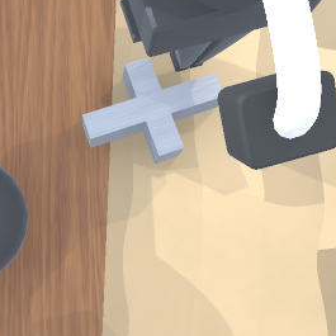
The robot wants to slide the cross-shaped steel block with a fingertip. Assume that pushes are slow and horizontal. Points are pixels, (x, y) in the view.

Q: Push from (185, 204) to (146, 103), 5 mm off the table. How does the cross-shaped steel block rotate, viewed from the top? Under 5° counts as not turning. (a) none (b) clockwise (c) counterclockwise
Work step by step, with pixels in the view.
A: In the view, it goes mostly up.
The center of mass is at (151, 111).
The push's line passes through the center of mass.
Pushing up, through the center of mass, slides it with almost no turn.
Answer: a
